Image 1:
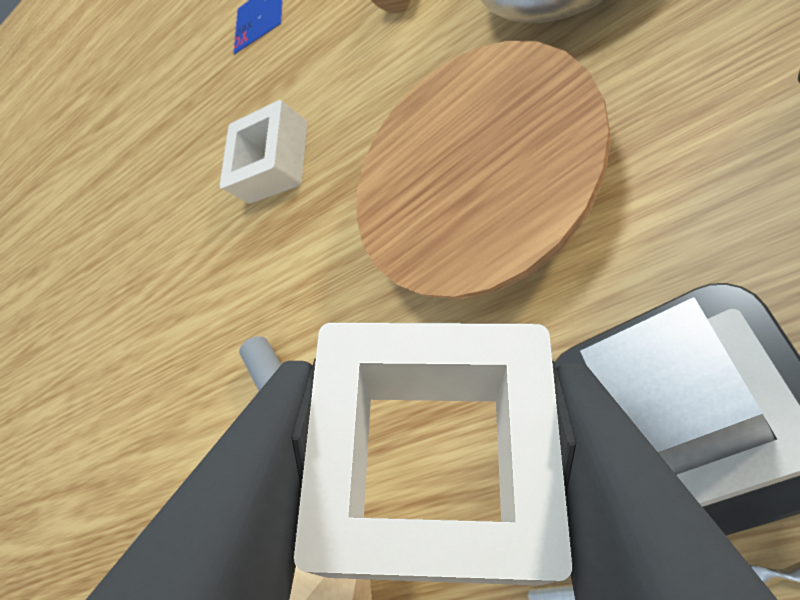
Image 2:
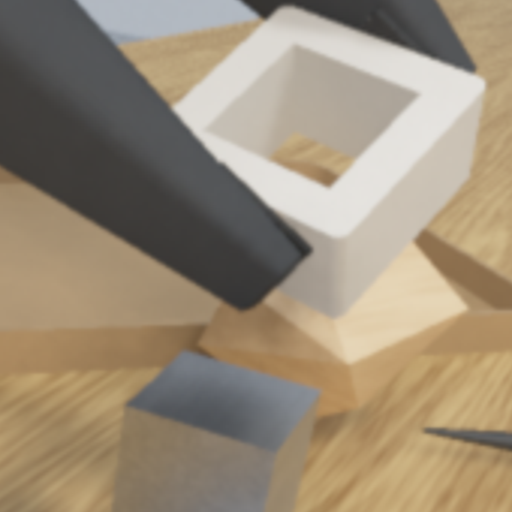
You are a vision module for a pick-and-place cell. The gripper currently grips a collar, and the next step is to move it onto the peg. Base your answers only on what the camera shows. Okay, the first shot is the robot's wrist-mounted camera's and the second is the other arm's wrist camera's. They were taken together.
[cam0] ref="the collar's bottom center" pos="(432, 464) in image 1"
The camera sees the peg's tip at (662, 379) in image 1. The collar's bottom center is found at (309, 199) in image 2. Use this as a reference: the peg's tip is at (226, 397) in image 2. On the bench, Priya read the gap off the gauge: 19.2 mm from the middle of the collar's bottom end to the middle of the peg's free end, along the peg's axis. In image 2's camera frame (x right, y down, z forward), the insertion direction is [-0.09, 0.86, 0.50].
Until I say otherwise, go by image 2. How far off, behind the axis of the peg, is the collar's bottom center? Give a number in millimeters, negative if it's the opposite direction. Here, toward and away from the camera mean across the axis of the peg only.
+38
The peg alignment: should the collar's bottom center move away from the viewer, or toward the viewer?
toward
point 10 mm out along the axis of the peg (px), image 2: (238, 332)
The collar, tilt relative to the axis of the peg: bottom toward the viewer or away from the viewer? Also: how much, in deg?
away, 31°
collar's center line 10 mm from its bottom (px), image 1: (432, 450)
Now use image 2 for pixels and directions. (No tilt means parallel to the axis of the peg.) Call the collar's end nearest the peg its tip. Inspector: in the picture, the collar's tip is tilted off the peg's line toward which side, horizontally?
Right
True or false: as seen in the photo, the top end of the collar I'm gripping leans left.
True
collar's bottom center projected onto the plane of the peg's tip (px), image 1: (481, 470)
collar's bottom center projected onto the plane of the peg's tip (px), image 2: (287, 308)
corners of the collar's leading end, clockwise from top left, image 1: (336, 364), (531, 366), (549, 585), (317, 577)
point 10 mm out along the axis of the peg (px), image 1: (650, 368)
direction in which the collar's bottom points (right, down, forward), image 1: [0.05, 0.47, 0.88]
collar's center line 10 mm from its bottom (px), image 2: (310, 152)
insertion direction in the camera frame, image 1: [0.56, 0.29, 0.78]
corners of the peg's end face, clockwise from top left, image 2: (124, 405), (183, 350), (321, 390), (276, 453)
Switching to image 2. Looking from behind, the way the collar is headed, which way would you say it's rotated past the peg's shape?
Clockwise.
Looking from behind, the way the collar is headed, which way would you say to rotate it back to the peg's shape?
Counterclockwise.
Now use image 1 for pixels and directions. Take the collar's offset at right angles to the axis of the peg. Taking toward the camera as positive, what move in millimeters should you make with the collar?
27 mm
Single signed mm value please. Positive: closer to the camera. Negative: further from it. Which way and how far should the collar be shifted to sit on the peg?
27
